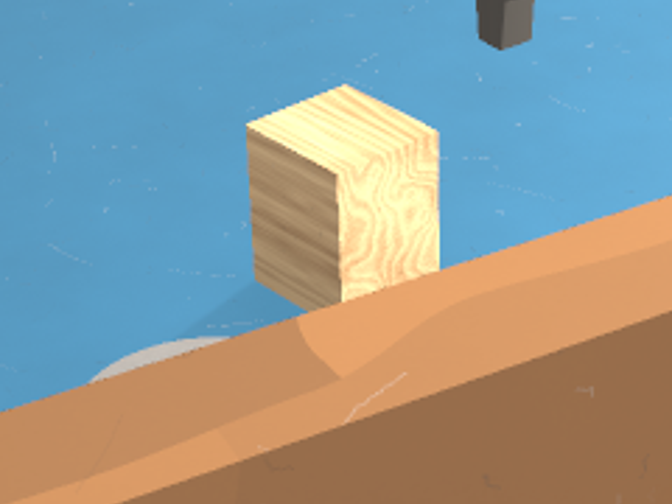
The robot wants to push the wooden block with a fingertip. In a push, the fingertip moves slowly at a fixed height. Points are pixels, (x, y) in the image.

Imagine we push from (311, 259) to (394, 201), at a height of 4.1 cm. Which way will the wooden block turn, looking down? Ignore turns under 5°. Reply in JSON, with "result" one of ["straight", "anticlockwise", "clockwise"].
{"result": "anticlockwise"}
